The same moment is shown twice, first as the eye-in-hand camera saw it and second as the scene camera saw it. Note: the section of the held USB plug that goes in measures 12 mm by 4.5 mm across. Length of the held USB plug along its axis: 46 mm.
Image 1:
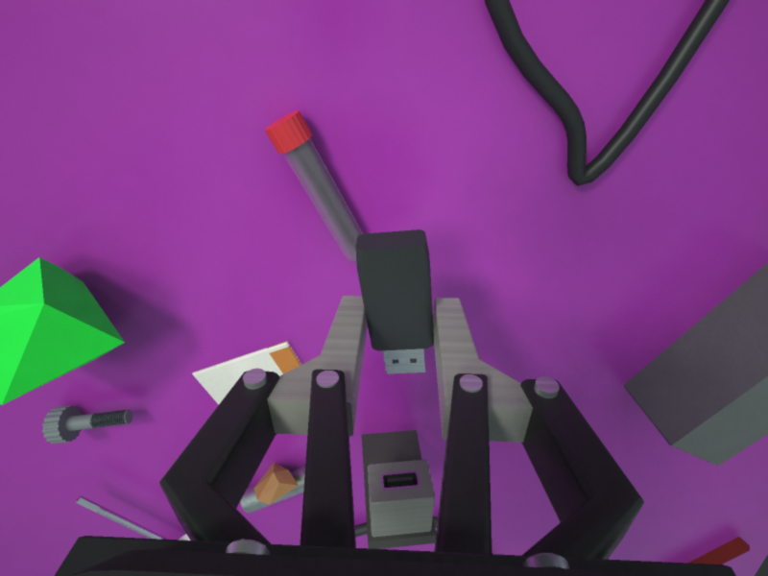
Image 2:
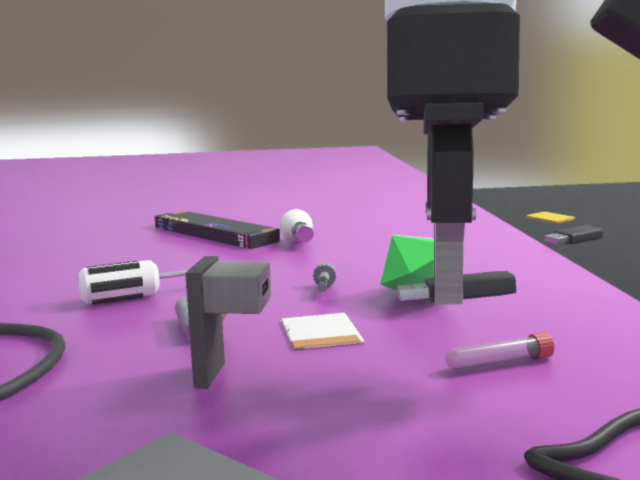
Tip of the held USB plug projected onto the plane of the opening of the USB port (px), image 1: (402, 475)
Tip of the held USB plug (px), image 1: (405, 368)
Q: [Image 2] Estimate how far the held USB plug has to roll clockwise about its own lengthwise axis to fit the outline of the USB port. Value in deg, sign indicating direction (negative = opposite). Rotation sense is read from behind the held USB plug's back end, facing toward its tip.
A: -8
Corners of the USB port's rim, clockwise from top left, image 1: (382, 475), (416, 472), (418, 485), (384, 488)
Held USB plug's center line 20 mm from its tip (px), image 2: (447, 288)
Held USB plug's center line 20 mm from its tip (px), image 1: (400, 320)
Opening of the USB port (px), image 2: (265, 287)
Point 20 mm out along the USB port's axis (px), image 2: (312, 287)
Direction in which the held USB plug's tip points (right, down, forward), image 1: [0.11, 0.77, 0.63]
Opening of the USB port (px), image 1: (400, 480)
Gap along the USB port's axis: 55 mm
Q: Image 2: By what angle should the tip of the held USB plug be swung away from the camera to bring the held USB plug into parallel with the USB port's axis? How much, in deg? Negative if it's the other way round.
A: +5
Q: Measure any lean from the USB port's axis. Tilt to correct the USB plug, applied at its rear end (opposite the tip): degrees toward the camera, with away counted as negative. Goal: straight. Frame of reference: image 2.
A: 5°
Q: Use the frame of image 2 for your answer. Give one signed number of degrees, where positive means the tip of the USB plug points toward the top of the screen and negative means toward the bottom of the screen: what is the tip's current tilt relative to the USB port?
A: -7
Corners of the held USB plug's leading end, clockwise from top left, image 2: (396, 285), (398, 290), (400, 301), (397, 296)
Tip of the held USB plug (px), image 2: (398, 293)
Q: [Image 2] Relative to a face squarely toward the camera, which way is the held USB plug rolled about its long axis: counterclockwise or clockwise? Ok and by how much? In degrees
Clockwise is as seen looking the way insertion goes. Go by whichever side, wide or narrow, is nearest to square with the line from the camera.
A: Counterclockwise, 10°
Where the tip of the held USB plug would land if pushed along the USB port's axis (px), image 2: (264, 291)
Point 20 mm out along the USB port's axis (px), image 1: (401, 446)
